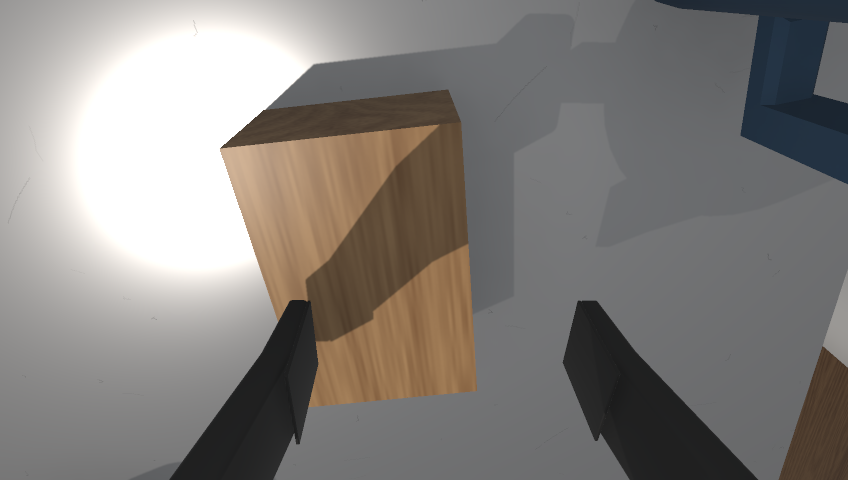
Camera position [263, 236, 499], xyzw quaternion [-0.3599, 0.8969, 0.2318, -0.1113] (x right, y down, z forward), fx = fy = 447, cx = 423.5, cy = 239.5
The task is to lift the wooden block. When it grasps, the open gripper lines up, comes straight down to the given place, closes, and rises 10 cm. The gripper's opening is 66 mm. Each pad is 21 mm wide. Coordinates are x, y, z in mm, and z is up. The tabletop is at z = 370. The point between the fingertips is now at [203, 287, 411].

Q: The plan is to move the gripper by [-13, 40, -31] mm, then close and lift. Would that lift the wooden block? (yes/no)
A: yes
